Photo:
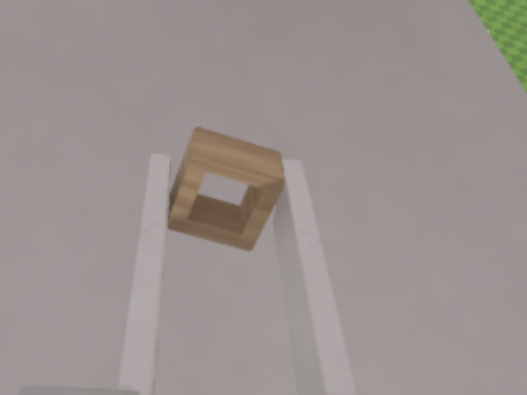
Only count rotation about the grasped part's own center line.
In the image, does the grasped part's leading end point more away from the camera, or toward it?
away
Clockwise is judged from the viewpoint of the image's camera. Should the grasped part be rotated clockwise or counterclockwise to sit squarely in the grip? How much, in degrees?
counterclockwise, 16.1°
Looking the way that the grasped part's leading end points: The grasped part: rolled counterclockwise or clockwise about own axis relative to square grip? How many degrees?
clockwise, 16.1°
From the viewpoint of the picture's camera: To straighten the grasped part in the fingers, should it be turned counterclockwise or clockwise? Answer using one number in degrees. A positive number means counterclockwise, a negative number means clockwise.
16.1
